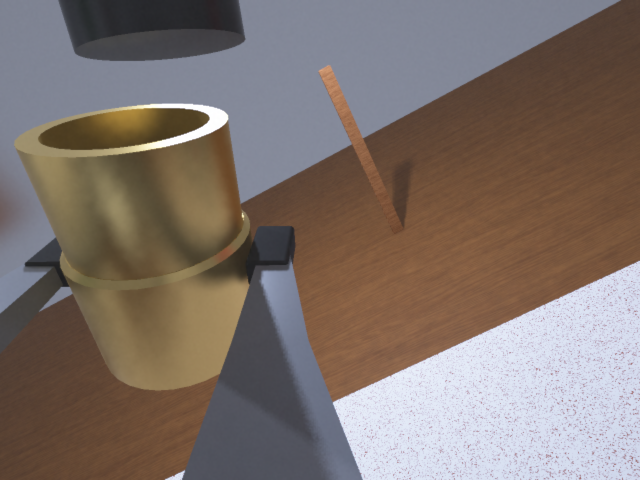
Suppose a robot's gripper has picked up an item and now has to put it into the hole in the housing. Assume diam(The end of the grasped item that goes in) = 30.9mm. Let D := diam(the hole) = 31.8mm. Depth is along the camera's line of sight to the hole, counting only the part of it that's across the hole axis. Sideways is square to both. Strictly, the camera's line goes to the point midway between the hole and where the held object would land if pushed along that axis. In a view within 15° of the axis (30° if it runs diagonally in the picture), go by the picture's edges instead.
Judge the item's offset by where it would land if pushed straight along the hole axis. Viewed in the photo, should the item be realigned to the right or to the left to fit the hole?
Left

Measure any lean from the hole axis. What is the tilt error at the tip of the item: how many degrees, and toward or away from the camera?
13° toward the camera

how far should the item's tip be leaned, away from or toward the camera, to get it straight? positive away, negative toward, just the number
+13°

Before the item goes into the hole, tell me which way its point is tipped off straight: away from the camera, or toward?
Toward
